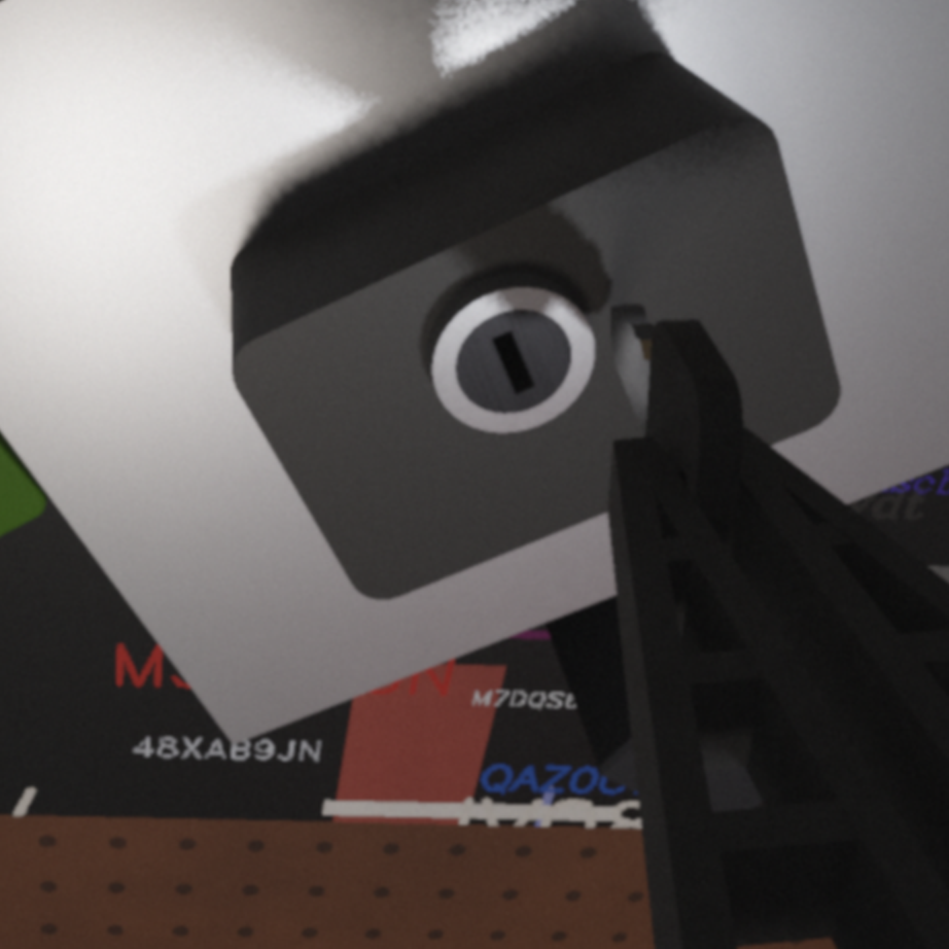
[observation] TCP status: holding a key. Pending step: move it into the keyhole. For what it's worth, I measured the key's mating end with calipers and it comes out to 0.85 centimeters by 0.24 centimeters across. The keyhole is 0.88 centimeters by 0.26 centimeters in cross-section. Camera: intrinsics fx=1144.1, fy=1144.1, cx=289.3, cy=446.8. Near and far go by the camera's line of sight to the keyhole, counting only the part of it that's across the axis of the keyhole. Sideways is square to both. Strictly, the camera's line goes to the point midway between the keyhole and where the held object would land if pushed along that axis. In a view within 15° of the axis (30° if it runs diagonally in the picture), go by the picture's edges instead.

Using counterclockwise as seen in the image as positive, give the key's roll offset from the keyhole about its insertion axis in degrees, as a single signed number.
-21

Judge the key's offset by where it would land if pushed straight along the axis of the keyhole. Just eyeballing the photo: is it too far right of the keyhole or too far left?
It's too far right.

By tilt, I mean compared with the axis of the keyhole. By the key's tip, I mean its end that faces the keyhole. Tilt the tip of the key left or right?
Left

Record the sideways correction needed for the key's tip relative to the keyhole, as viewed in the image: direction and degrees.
Left, 4°

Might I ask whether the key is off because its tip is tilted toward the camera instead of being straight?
No

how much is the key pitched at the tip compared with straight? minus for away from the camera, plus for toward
-9°

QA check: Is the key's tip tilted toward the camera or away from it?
The tip is tilted 9° away from the camera.
